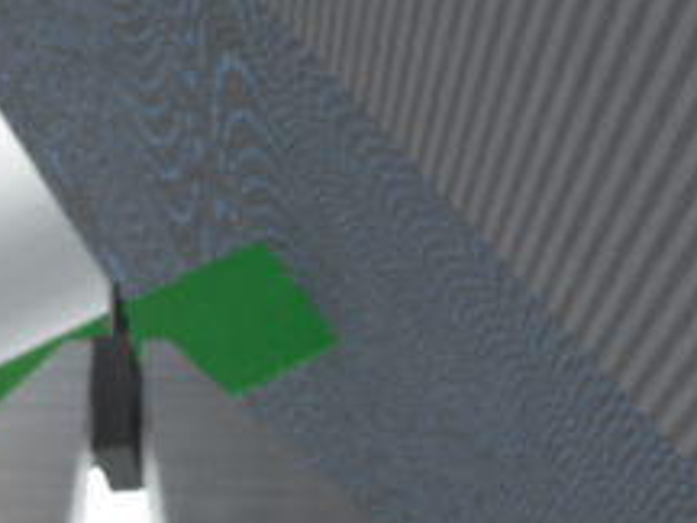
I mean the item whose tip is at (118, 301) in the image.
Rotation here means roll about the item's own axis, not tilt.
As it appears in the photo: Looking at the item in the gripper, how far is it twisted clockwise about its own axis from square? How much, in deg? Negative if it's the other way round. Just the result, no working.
-10

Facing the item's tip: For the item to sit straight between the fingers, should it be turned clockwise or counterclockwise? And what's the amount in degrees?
counterclockwise, 10°
